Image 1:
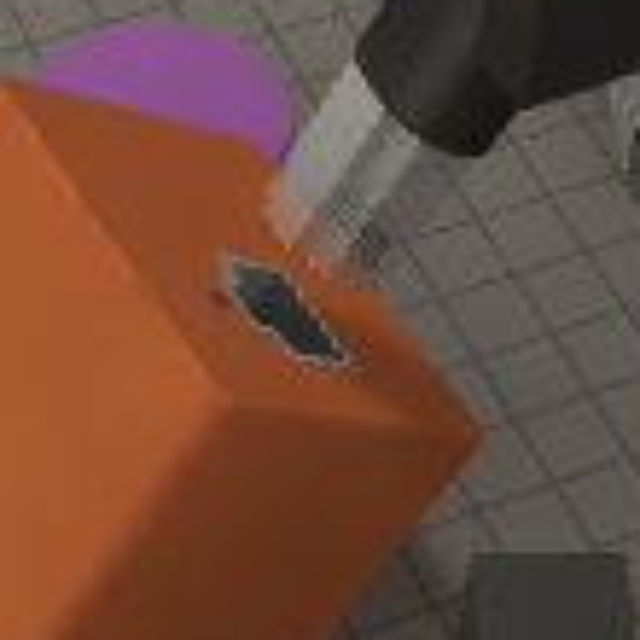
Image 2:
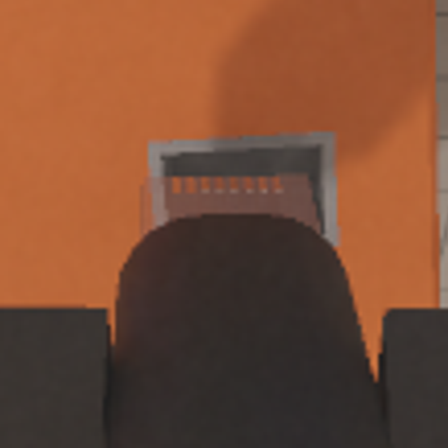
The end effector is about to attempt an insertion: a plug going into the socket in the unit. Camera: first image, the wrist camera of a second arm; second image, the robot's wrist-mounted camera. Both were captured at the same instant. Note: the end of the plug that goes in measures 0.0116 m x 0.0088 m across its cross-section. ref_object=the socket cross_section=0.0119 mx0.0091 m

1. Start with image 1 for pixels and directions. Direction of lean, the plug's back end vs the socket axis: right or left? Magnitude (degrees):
Left, 1°
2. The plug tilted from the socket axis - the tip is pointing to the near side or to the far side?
Far side
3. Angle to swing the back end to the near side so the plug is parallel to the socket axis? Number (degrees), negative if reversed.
-3
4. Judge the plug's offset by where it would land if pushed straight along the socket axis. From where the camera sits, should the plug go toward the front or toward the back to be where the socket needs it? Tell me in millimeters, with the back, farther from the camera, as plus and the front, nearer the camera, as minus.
-1 mm
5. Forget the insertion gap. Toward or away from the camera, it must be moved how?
Toward the camera
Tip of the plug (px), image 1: x=320, y=241
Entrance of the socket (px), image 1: x=285, y=311
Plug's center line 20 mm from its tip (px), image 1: x=452, y=53
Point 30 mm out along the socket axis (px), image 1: x=490, y=28
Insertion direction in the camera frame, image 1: [-0.54, 0.65, 0.53]
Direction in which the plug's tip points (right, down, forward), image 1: [-0.51, 0.63, 0.58]
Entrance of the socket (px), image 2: x=244, y=194
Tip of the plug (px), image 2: x=225, y=219
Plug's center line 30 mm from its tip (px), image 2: x=242, y=392
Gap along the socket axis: 7 mm
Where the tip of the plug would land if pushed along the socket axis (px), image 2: x=225, y=194
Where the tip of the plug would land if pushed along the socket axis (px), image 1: x=278, y=301
